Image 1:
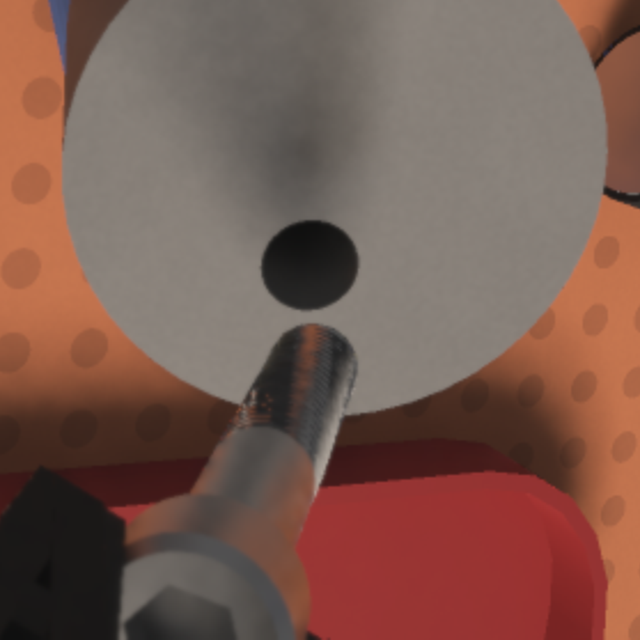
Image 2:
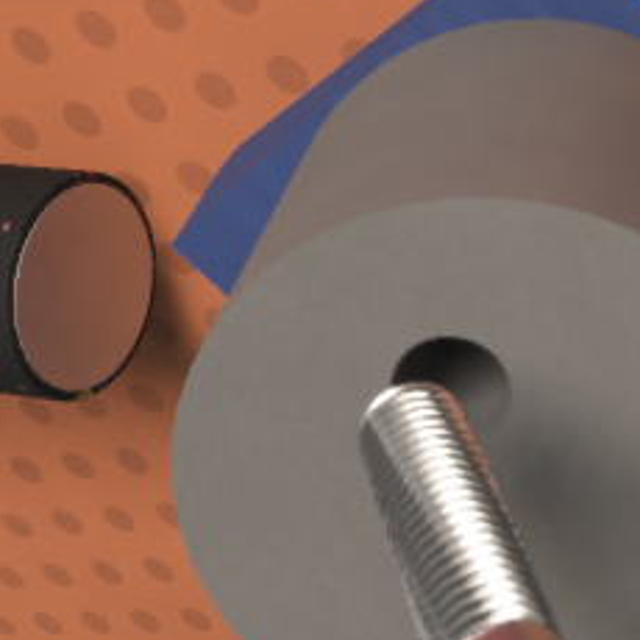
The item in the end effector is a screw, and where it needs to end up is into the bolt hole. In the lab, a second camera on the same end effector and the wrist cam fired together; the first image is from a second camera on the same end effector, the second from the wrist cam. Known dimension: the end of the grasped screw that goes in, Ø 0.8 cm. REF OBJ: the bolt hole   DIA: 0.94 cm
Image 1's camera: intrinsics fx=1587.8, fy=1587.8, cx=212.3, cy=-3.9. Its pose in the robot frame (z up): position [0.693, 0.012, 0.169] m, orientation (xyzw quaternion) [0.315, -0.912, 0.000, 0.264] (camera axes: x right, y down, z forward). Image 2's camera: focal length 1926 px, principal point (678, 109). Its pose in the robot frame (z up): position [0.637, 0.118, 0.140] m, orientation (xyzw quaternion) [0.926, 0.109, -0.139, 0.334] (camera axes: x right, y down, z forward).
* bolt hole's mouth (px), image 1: (309, 265)
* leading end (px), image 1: (314, 365)
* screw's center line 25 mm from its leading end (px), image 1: (268, 464)
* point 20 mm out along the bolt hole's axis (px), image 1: (342, 369)
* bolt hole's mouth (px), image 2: (451, 390)
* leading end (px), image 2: (411, 428)
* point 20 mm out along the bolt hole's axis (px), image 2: (411, 536)
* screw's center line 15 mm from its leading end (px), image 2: (456, 548)
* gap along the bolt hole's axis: 12.3 mm
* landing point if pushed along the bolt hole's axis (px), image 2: (435, 346)
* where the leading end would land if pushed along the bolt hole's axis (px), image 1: (296, 302)
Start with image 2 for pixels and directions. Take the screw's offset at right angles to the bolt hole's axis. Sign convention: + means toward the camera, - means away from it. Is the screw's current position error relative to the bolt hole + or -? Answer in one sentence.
The error is +.
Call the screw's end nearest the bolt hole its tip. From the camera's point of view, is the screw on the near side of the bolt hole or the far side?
The near side.
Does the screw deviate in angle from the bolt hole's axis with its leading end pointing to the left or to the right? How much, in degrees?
20 deg left
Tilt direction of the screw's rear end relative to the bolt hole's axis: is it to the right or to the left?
right
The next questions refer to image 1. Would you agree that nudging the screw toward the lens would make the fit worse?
No
